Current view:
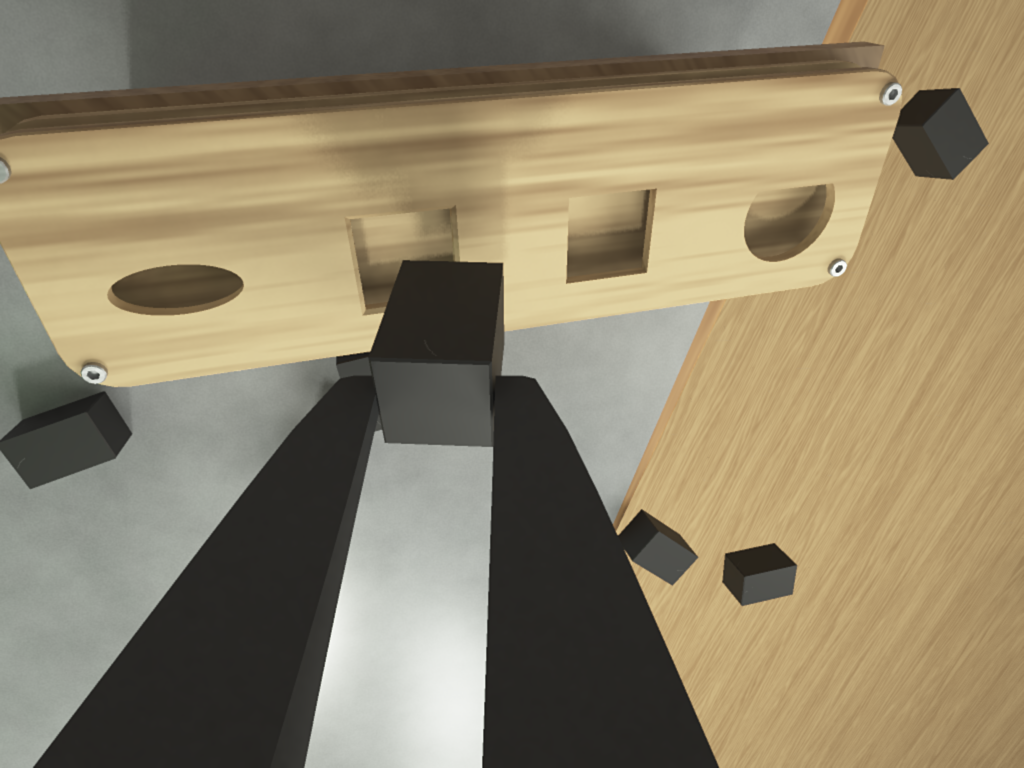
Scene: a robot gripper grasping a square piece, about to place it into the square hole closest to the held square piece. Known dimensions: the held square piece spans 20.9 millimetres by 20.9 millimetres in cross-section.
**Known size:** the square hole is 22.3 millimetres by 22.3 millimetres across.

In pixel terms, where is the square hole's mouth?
(407, 262)
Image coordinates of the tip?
(456, 302)
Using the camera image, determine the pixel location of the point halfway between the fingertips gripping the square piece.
(439, 382)
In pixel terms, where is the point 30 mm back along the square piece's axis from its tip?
(436, 394)
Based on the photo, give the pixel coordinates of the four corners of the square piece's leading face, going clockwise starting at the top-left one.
(405, 260), (501, 263), (502, 340), (415, 337)
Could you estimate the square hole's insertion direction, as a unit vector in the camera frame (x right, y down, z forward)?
[-0.25, -0.56, 0.79]
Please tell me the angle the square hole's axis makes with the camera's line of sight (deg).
25 degrees
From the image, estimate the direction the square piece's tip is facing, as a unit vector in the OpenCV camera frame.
[0.05, -0.66, 0.75]
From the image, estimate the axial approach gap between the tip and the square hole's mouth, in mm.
14.7 mm
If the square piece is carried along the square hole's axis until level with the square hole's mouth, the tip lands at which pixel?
(445, 273)
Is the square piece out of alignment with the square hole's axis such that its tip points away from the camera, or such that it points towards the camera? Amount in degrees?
towards, 2 degrees
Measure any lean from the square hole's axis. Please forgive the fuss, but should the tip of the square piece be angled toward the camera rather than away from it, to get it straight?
No
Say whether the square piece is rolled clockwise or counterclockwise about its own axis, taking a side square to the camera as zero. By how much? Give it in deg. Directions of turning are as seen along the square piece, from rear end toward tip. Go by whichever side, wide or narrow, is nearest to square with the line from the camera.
counterclockwise, 13 degrees
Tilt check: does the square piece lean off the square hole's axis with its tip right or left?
right
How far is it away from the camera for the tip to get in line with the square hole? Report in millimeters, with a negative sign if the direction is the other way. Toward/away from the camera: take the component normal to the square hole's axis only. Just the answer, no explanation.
-5.6
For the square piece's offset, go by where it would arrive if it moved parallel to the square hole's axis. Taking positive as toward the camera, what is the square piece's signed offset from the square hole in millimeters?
-5.6 mm
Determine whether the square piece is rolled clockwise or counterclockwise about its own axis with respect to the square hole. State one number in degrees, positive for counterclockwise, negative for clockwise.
-1
